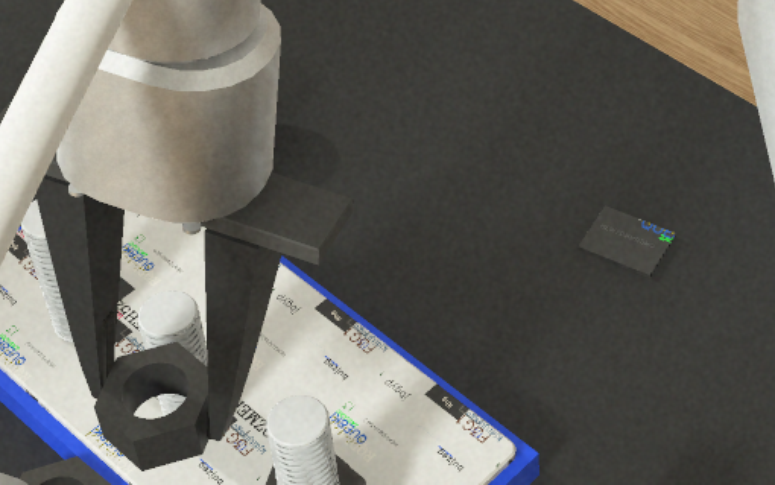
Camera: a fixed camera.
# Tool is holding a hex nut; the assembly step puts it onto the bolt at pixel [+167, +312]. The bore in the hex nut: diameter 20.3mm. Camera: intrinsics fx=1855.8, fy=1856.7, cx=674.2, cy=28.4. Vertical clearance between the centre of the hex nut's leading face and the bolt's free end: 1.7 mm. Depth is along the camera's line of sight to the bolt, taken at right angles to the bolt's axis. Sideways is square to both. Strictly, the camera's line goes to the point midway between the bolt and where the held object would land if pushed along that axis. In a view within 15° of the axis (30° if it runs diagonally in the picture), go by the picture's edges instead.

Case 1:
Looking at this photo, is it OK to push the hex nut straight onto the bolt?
No. Move the hex nut 9.3 mm right and 43.2 mm away from the camera. Then slide it straight on.

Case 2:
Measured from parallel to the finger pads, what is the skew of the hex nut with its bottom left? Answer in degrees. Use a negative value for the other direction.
-5

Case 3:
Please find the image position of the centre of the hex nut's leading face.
[164, 421]

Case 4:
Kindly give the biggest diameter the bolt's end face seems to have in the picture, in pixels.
57 px

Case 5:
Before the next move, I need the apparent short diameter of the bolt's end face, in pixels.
42 px

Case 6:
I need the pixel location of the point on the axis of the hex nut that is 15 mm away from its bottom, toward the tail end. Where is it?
[156, 394]

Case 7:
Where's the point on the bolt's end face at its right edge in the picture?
[194, 304]

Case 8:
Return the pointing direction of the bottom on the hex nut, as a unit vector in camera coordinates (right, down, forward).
[-0.03, 0.71, 0.71]

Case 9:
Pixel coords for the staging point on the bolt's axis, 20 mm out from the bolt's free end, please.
[158, 274]

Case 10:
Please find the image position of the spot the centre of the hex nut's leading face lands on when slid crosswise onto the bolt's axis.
[166, 309]

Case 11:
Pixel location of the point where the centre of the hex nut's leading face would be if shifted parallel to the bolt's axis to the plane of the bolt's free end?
[164, 424]
